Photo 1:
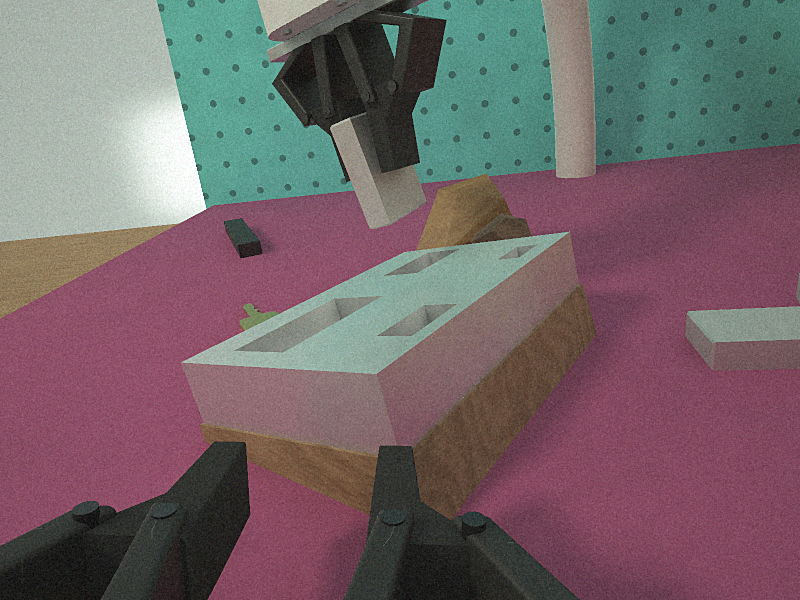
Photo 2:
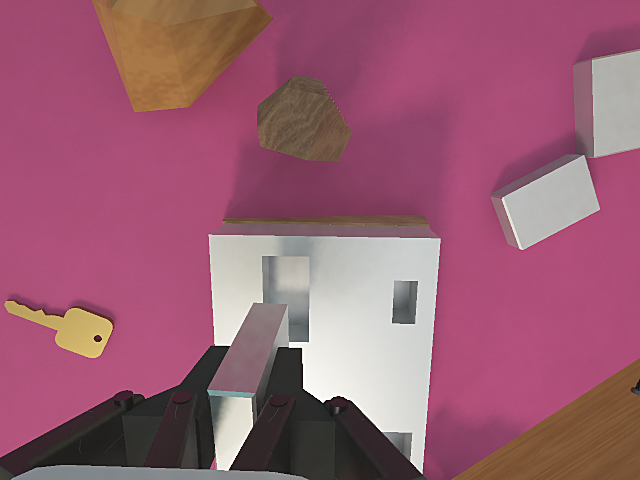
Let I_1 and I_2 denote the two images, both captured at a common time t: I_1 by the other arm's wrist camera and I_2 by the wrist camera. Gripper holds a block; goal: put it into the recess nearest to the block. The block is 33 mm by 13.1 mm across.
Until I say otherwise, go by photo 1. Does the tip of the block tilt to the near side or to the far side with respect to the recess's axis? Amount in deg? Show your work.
If it were straight, the block would be seen about 84° from end-on
It's seen about 82° from end-on
Its tail end leans 84 - 82 = 2° to the near side, so its tip points to the far side
Answer: far side, 2 degrees

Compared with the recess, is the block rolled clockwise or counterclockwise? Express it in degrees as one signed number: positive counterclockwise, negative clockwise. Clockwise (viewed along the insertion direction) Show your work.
Across its tip, its midline runs from [391, 218] to [408, 213]
Matched to the recess, that would run from [391, 218] to [408, 213]
So it's rolled about 0°
Answer: 0

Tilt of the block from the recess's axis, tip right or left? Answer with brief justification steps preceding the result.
Tip at [399, 216]
50 mm back along its center line: [361, 115]
If it were straight, that would be at [373, 112]
The difference has a component of 11.9 px left
At about 2.14 px/mm, that's 11.9 / 2.14 = 5.6 mm
Its tail end leans asin(5.6 / 50) = 6° that way, so its tip points right
Answer: right

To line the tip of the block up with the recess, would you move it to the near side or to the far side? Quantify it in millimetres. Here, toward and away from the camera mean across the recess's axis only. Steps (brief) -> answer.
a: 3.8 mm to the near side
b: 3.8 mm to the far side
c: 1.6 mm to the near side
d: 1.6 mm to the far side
Photo 1: tip at [399, 216], recess at [422, 262]
Photo 2: tip at [272, 339], recess at [286, 300]
Let g be the gap along the axis, d the offset away from photo 1's camera, and s the offset to the right in photo 1
s ≈ -5.6 mm
In photo 1 it looks 24.7 mm out along the axis: 0.98 g + 0.19 d = 24.7
In photo 2 it looks -0.2 mm across the axis (right is positive): -0.81 d + 0.58 s = -0.2
Solving: g = 25.9 mm, d = -3.8 mm
Answer: b

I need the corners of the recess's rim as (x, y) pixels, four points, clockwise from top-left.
[383, 276], [427, 252], [459, 248], [416, 273]

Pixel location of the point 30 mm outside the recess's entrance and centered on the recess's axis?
[408, 204]

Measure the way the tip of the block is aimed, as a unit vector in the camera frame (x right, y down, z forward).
[0.35, 0.89, 0.28]

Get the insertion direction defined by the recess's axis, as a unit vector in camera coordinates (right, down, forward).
[0.25, 0.94, 0.25]

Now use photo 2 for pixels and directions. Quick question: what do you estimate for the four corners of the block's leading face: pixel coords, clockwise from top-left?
[256, 303], [285, 305], [287, 374], [260, 372]

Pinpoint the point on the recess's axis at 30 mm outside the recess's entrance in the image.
[276, 329]

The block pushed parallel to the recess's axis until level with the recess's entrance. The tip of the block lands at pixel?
[281, 313]

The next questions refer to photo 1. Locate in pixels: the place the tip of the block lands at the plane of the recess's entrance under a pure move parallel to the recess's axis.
[412, 266]

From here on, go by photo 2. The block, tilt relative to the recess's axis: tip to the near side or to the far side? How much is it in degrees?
near side, 7 degrees

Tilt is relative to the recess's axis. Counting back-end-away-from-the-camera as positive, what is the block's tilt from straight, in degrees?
7 degrees
